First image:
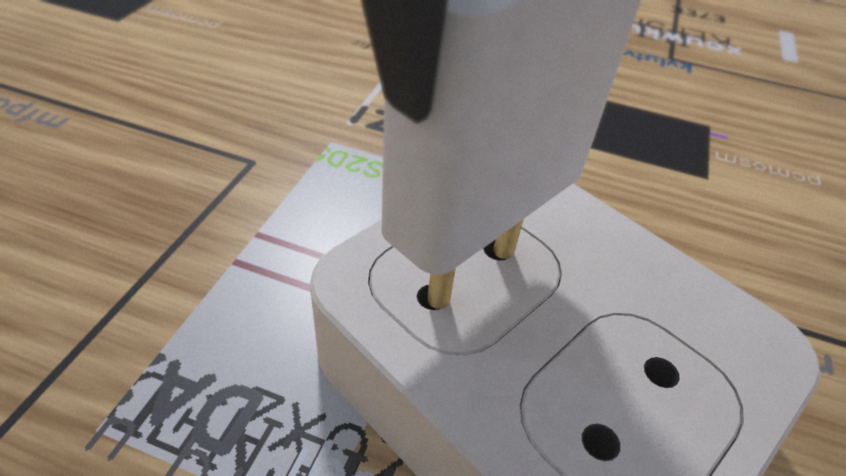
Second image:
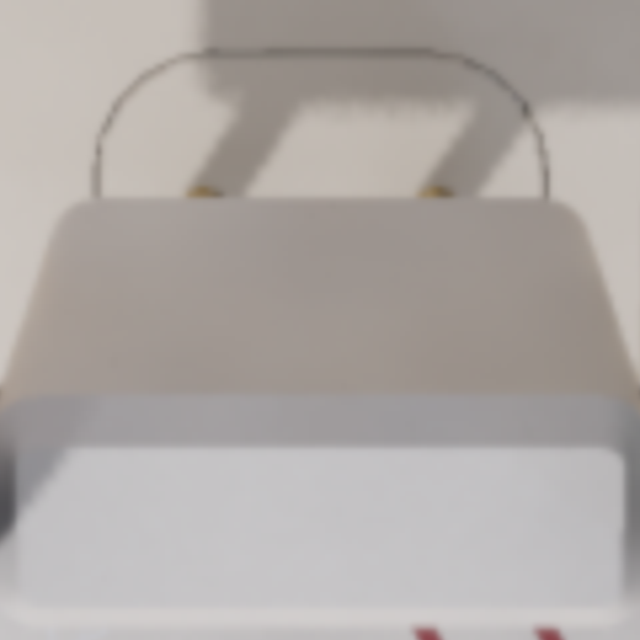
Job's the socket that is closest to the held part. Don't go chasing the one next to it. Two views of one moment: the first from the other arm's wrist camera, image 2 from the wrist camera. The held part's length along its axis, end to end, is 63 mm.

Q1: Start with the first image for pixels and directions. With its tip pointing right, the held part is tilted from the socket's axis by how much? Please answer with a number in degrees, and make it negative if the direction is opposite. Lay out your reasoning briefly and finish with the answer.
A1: Tip at (472, 275)
50 mm back along its center line: (520, 38)
If it were straight, that would be at (520, 38)
The difference has a component of 0.0 px right
At about 7.42 px/mm, that's 0.0 / 7.42 = 0.0 mm
Its back end leans asin(0.0 / 50) = 0° that way
Answer: 0
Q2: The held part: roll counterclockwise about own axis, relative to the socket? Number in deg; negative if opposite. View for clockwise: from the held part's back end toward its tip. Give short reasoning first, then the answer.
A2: Across its tip, its midline runs from (464, 269) to (480, 281)
Matched to the socket, that would run from (464, 269) to (480, 281)
So it's rolled about 0°
Answer: 0
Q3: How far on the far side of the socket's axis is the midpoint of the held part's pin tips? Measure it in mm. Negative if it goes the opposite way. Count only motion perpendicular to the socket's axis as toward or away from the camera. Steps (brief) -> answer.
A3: The first image: tip at (472, 275), socket at (466, 272)
The second image: tip at (319, 211), socket at (320, 227)
Let g be the gap along the axis, d the offset away from the first image's camera, and s the offset to the right in the first image
s ≈ 1.2 mm
In the first image it looks -0.5 mm out along the axis: 0.66 g + 0.75 d - 0.01 s = -0.5
In the second image it looks -0.1 mm across the axis (right is positive): -0.83 d - 0.56 s = -0.1
Solving: g = 0.0 mm, d = -0.7 mm
Answer: -0.7
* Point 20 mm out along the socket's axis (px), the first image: (480, 197)
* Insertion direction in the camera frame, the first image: [-0.07, 0.69, 0.72]
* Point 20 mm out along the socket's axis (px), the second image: (320, 307)
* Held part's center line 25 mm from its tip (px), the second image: (319, 311)
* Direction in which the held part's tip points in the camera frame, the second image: [0.00, -0.17, 0.98]
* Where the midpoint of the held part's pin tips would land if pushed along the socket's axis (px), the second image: (319, 210)
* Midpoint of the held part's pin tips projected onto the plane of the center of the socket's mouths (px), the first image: (472, 276)
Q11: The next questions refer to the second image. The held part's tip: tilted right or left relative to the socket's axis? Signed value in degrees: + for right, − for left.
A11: 0
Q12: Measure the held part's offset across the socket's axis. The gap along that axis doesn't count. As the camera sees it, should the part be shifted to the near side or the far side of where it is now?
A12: the far side
